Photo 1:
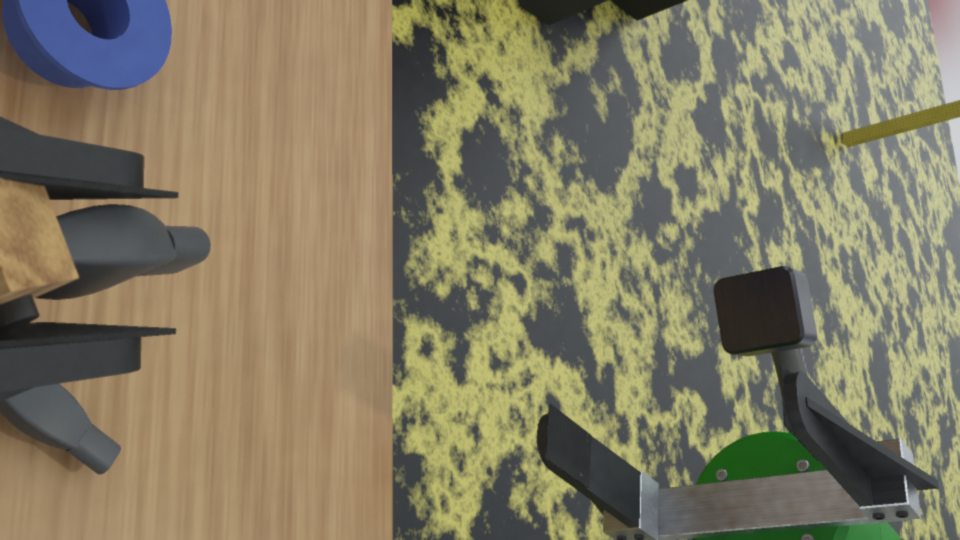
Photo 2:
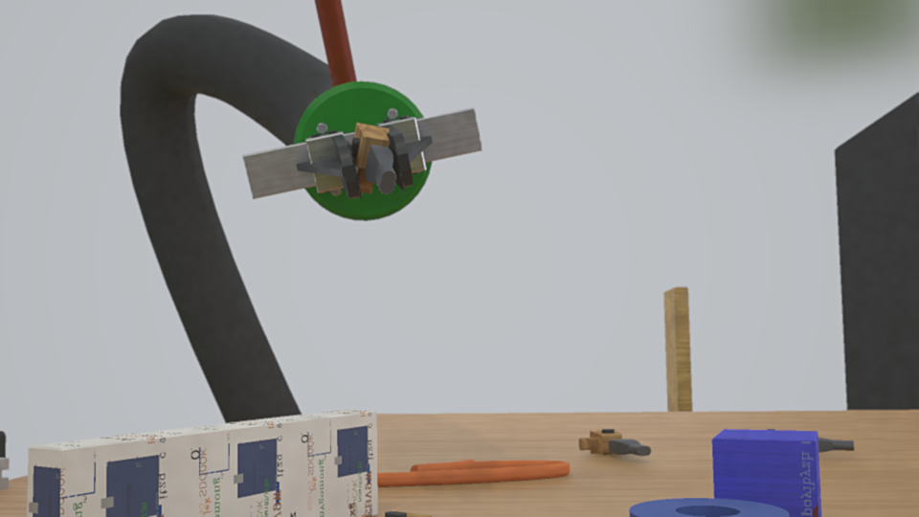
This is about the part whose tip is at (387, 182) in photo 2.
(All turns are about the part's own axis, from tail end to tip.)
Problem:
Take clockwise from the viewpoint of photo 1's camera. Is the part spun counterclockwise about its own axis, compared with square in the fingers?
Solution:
yes
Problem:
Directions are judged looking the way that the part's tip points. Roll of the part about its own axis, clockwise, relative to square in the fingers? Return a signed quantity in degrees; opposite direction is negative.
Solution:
-23
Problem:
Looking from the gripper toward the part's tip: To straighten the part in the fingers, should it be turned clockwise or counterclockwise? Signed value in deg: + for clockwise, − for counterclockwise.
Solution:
23
